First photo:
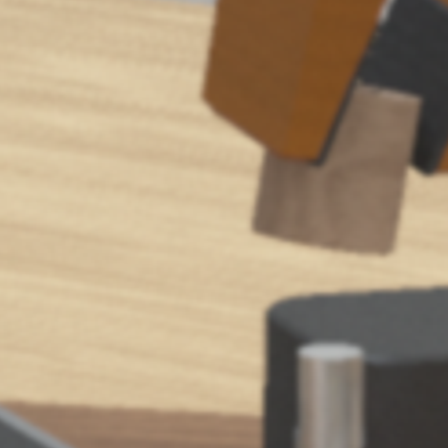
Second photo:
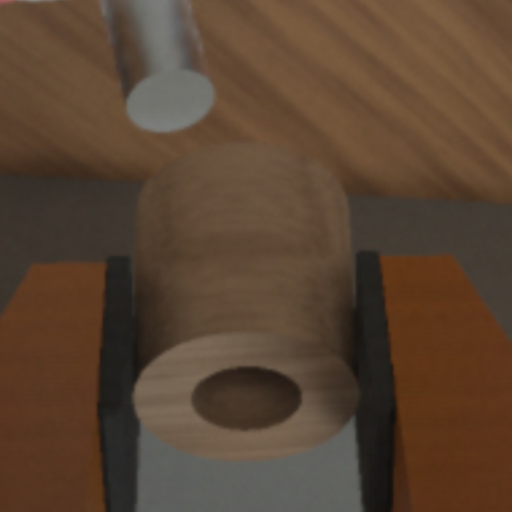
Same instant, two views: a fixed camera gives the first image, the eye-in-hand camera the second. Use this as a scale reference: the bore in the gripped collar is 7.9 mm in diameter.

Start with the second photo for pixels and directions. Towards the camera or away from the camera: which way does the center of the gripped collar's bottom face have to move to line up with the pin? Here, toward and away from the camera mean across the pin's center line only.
away
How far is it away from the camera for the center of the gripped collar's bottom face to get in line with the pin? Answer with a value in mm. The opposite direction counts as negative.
0.8
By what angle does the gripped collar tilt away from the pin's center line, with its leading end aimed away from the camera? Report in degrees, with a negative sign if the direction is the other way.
3
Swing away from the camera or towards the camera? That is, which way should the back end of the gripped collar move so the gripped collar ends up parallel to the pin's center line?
away
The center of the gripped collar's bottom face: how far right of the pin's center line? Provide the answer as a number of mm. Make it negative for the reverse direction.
3.2
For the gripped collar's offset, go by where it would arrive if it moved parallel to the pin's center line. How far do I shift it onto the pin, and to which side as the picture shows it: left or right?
3.2 mm to the left
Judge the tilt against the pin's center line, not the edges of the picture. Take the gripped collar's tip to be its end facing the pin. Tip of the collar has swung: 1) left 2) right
2
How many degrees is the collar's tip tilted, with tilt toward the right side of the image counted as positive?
11°
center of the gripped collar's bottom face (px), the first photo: [321, 242]
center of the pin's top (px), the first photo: [331, 351]
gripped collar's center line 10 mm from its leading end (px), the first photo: [337, 153]
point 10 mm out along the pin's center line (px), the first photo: [332, 263]
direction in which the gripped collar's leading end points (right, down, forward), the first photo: [-0.17, 0.99, 0.02]
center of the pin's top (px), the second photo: [170, 101]
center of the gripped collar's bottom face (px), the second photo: [242, 210]
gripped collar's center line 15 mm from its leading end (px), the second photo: [246, 372]
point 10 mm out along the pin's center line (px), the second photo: [195, 197]
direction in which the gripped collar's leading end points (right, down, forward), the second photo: [-0.04, -0.82, 0.57]
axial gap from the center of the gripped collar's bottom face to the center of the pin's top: 13.0 mm
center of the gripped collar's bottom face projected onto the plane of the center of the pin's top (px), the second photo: [207, 84]
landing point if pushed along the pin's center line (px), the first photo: [319, 357]
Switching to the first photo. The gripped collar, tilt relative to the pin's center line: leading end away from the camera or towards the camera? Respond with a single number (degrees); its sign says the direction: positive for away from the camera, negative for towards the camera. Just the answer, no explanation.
-7
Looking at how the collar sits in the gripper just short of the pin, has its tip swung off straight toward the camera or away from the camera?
Its tip has swung 7° toward the camera.
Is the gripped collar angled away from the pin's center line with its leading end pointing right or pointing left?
left
